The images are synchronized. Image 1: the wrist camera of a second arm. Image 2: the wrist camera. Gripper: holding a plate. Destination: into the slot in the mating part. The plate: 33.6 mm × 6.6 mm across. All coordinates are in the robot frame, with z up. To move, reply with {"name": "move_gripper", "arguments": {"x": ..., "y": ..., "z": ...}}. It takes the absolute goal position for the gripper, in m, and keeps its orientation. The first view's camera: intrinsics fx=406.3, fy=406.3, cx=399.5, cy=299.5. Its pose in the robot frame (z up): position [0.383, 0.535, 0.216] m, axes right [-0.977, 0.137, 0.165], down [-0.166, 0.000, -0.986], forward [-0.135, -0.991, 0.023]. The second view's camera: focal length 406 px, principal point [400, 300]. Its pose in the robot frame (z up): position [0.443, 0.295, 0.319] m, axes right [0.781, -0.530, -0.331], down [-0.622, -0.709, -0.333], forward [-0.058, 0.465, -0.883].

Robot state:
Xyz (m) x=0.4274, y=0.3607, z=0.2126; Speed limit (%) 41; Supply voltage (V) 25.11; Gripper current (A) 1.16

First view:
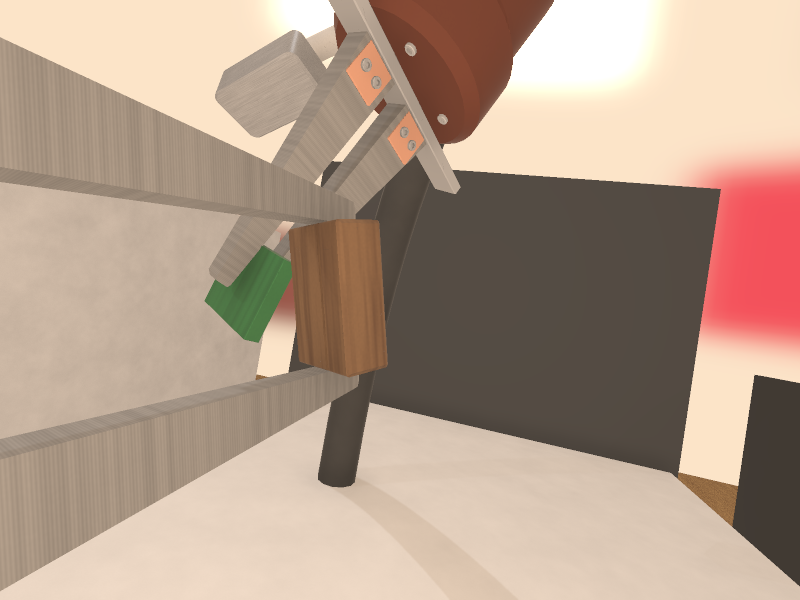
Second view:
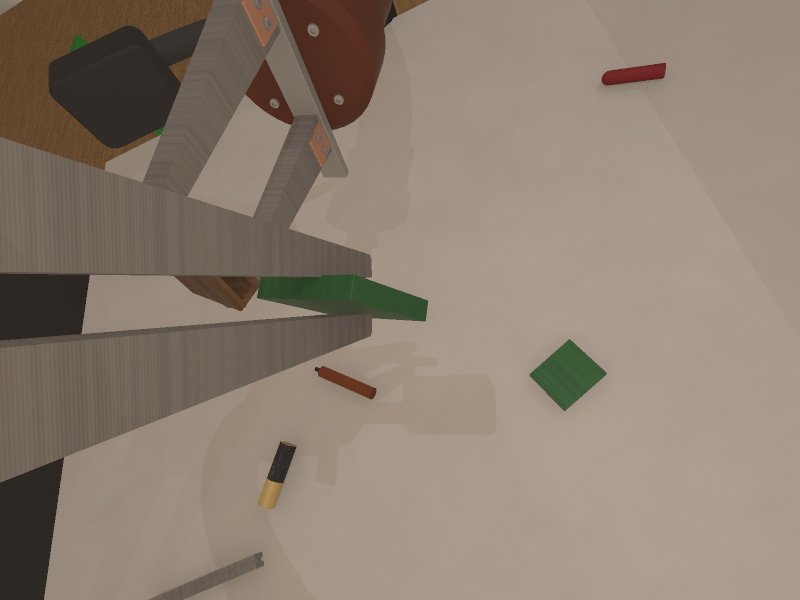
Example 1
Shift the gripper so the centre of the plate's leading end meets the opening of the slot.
{"name": "move_gripper", "arguments": {"x": 0.4104, "y": 0.3886, "z": 0.2180}}
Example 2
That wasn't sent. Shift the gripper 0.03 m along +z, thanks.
{"name": "move_gripper", "arguments": {"x": 0.4274, "y": 0.3607, "z": 0.2426}}
